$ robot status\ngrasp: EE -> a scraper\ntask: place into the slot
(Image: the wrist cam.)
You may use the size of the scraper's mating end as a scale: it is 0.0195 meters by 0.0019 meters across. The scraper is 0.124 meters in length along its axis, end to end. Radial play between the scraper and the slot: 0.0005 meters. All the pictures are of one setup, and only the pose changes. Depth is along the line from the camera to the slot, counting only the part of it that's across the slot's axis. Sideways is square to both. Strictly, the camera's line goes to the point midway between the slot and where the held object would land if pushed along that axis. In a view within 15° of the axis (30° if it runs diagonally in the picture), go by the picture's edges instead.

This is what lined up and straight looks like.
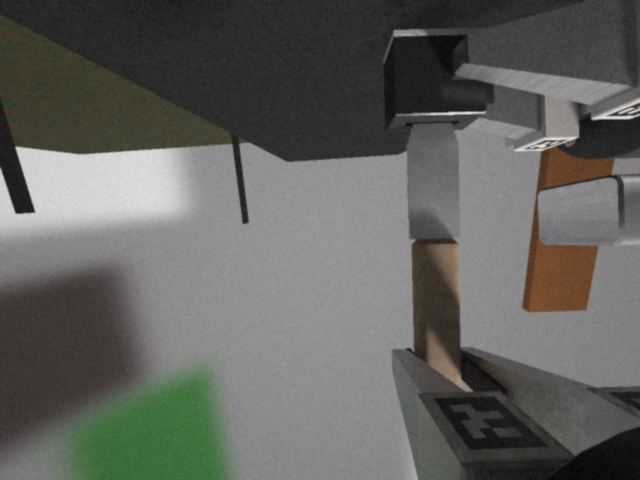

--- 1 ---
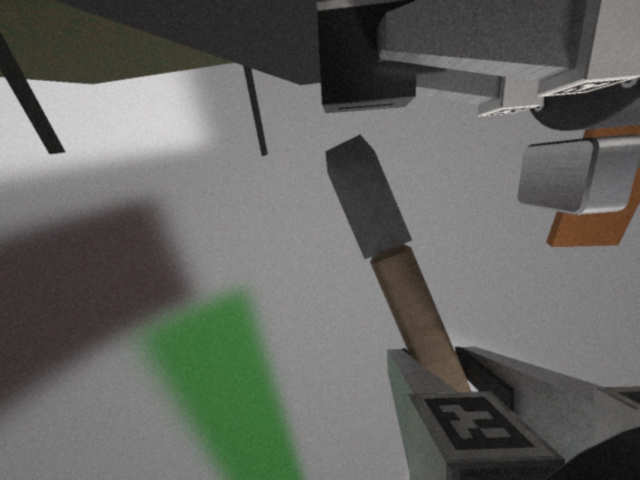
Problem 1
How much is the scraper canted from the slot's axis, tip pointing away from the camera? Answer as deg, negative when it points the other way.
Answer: 11

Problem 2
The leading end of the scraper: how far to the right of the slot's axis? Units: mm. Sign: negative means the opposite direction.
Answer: -9.2

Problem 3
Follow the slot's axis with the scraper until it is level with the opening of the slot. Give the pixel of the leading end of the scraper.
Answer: (341, 106)

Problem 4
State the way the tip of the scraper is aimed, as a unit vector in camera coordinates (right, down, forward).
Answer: [-0.40, -0.92, -0.04]

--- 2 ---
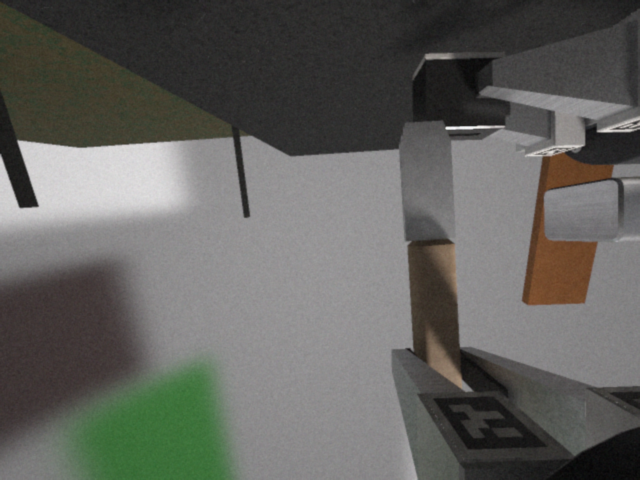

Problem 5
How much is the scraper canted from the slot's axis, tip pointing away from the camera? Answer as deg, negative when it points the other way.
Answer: -1

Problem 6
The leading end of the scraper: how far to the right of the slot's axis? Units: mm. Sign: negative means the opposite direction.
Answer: -12.0

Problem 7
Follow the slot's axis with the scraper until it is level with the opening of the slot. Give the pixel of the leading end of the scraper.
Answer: (423, 120)

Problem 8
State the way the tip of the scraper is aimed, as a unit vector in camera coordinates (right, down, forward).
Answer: [-0.07, -1.00, -0.05]

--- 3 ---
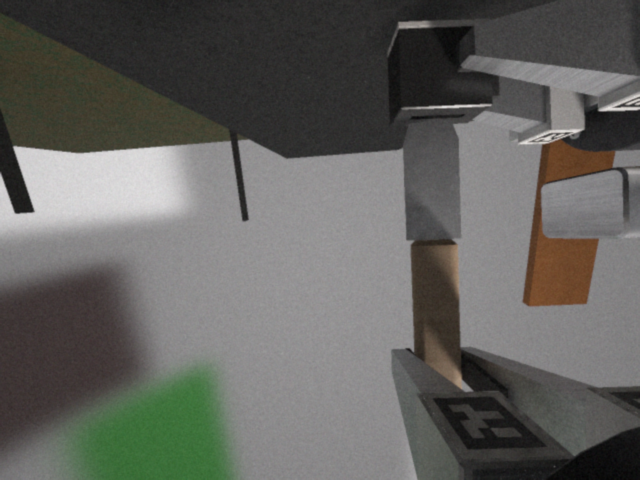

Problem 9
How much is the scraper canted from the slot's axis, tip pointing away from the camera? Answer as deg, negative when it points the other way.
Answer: -1

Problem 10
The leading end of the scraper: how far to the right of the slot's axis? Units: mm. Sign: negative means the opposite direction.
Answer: -2.9

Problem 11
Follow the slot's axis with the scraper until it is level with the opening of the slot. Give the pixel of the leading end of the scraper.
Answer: (428, 114)

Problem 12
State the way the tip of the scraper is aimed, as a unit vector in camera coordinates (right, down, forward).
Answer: [-0.06, -1.00, -0.05]

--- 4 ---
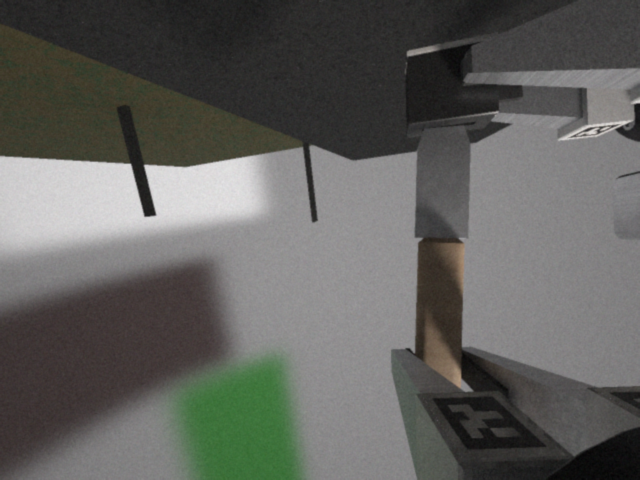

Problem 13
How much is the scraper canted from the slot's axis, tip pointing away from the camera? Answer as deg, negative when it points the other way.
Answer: 4

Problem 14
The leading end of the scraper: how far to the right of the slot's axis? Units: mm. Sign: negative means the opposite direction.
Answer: -1.7

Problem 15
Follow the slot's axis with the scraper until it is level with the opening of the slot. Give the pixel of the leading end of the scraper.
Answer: (443, 120)

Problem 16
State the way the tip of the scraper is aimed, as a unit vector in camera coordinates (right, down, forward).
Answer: [0.04, -1.00, 0.02]
